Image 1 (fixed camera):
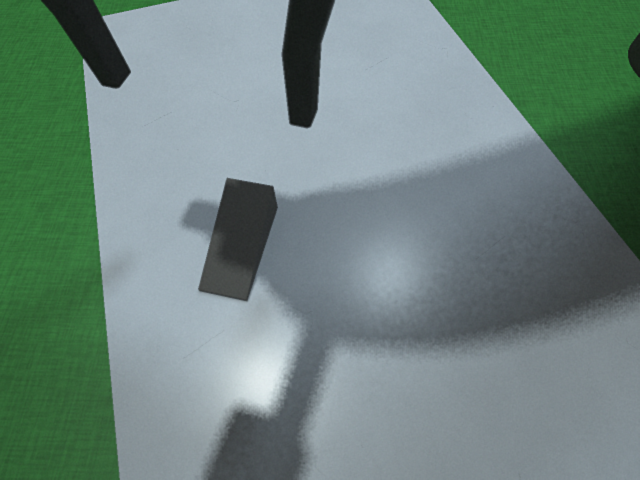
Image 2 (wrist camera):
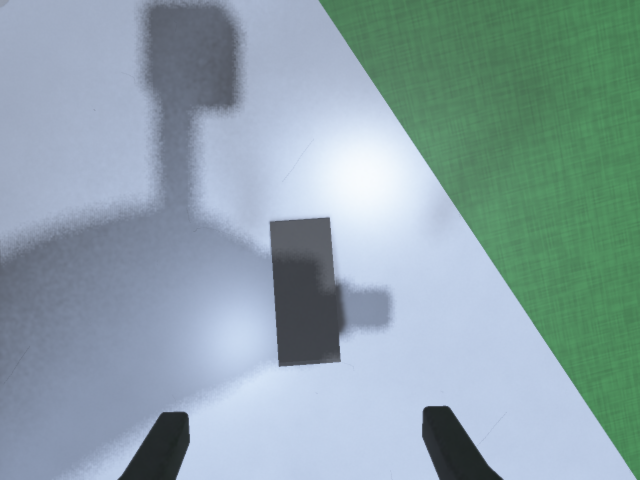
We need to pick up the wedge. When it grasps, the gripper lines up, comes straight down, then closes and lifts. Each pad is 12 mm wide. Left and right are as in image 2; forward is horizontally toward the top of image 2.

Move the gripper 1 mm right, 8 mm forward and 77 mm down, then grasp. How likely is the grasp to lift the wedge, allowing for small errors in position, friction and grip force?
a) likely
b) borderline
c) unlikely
c
